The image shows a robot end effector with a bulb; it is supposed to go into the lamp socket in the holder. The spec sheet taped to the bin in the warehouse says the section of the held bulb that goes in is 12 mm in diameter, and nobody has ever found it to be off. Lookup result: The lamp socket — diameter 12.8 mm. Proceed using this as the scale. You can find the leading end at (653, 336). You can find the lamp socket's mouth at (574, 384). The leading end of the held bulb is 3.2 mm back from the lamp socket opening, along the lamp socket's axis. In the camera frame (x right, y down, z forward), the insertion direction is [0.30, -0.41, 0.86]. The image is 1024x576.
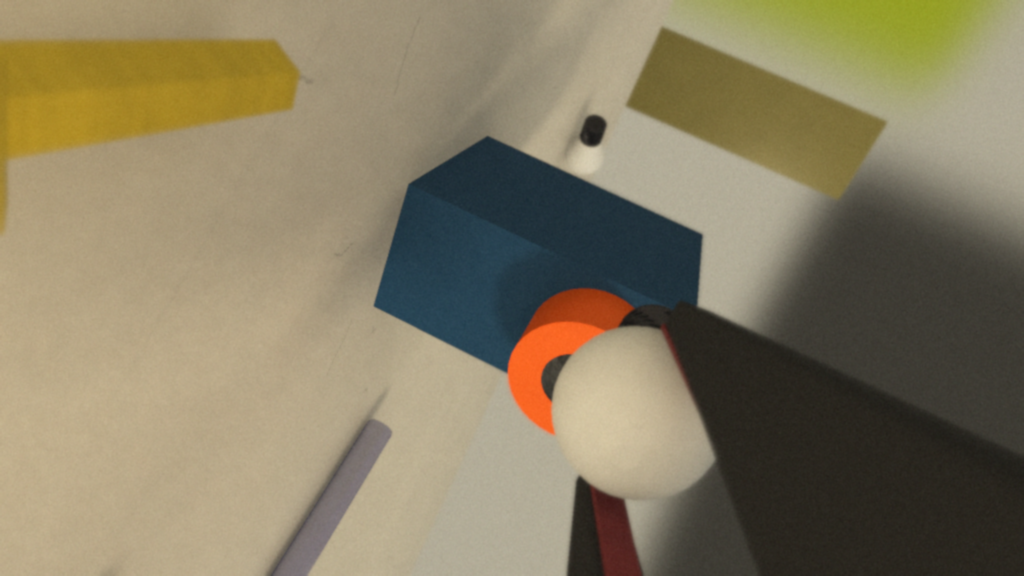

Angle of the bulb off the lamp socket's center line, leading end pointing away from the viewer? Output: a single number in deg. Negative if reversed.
+6
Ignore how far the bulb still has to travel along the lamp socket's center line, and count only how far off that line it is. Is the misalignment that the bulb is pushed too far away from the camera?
No
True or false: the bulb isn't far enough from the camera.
True
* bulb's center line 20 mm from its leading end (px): (641, 391)
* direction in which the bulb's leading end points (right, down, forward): [0.30, -0.30, 0.90]
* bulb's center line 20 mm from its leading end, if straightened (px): (640, 406)
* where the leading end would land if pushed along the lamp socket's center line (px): (655, 327)
